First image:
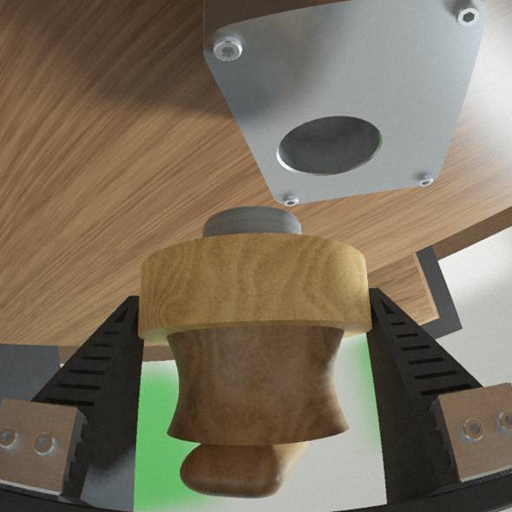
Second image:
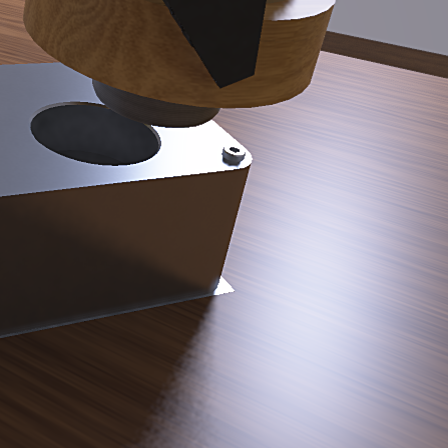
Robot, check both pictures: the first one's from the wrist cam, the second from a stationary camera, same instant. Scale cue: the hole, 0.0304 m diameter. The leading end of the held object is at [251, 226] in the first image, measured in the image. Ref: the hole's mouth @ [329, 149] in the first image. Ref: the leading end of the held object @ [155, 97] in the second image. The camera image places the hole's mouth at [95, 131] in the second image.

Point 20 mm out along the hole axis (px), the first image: [341, 210]
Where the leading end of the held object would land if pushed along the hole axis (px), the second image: [136, 186]
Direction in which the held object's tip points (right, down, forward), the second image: [-0.20, 0.88, 0.42]

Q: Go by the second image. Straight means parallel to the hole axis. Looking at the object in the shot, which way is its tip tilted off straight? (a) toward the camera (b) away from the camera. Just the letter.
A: b

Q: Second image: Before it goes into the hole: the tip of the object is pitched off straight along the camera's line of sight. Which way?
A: Away from the lens

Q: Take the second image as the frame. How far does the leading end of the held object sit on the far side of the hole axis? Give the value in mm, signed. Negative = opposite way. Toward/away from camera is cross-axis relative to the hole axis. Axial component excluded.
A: -21.9

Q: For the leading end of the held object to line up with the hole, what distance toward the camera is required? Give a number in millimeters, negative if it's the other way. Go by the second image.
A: -21.9
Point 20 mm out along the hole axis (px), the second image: [110, 53]
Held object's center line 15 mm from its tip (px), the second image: [170, 30]
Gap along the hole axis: 21.3 mm
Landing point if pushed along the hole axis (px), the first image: [246, 159]
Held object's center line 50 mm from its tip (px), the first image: [257, 416]

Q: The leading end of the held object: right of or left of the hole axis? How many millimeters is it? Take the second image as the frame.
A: Right, 11.4 mm

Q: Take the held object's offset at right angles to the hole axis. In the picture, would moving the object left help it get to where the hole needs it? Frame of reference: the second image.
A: Yes
